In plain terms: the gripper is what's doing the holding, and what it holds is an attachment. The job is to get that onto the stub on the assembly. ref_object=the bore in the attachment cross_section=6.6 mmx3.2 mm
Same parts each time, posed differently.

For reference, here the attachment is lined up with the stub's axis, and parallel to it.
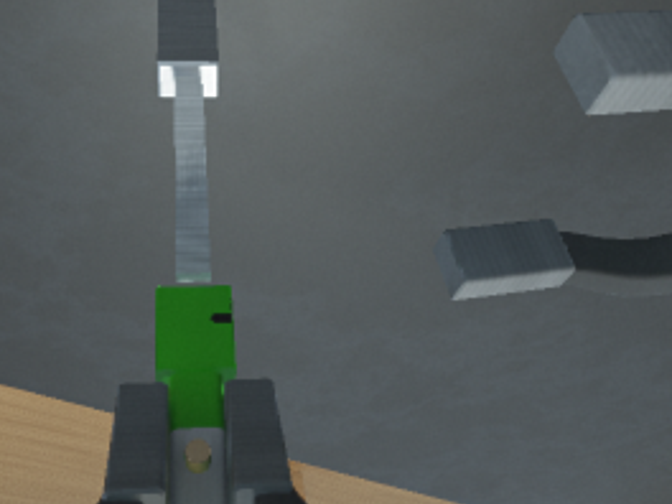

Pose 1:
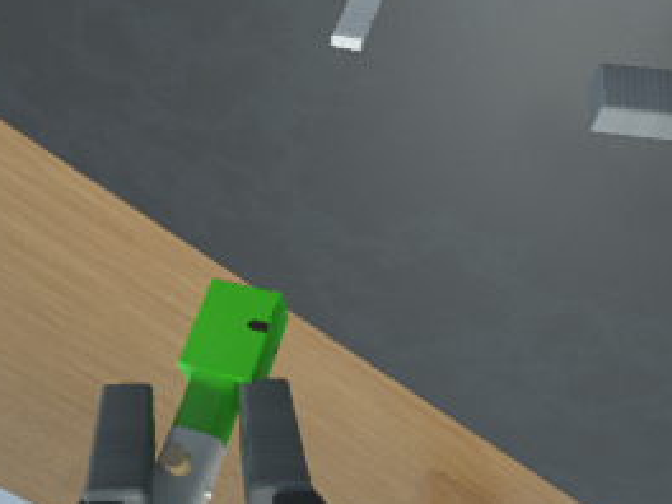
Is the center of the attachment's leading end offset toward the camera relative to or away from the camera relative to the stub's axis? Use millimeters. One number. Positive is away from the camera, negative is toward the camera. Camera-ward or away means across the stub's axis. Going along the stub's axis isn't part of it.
6.4
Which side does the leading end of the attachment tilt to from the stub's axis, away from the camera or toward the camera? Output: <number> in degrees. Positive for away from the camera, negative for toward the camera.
-6.1
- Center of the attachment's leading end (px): (250, 298)
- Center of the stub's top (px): (346, 42)
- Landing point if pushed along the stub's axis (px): (347, 69)

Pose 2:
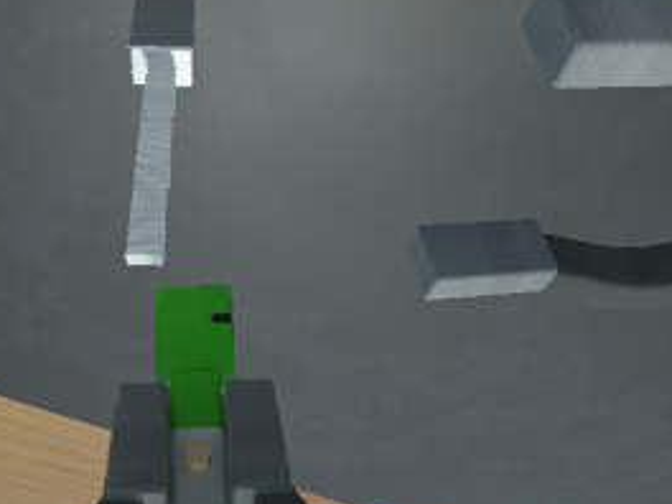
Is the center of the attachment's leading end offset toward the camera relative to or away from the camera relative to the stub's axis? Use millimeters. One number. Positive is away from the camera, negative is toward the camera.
6.1
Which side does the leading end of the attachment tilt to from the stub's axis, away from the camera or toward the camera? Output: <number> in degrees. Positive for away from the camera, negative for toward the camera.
-2.1
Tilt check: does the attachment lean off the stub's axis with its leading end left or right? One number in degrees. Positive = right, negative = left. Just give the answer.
-3.0
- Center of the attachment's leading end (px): (194, 300)
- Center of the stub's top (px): (144, 260)
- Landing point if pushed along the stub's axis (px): (194, 285)

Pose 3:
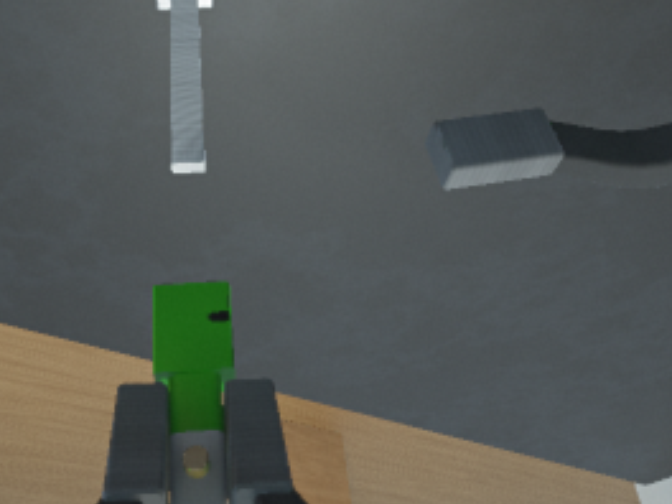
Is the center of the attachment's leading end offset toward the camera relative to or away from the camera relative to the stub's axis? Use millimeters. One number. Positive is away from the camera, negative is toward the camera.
3.1
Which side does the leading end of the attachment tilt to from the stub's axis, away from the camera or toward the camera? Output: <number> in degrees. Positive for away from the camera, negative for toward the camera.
-2.2
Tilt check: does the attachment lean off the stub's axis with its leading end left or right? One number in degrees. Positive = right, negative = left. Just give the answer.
-0.3
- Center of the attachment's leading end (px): (192, 295)
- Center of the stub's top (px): (188, 167)
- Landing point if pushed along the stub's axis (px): (189, 178)

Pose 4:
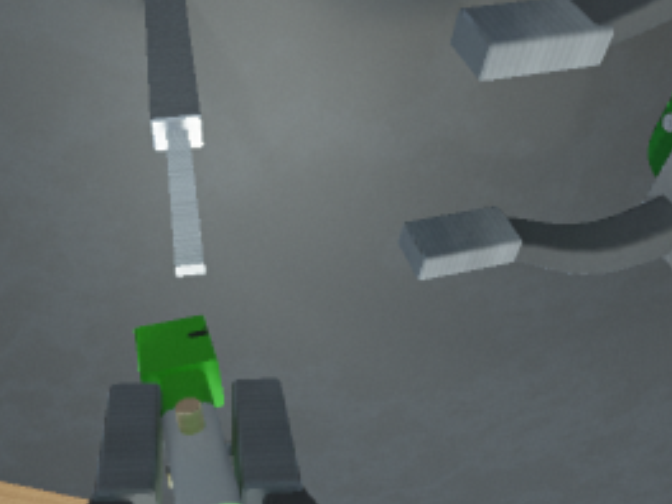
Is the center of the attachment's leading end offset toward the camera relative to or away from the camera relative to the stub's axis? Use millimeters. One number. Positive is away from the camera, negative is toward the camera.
-5.1
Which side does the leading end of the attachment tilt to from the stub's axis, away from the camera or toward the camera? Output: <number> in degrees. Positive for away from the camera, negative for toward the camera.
17.8
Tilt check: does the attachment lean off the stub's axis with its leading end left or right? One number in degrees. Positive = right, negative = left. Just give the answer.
-4.8
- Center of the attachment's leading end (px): (172, 342)
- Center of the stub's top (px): (190, 270)
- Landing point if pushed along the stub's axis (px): (167, 253)
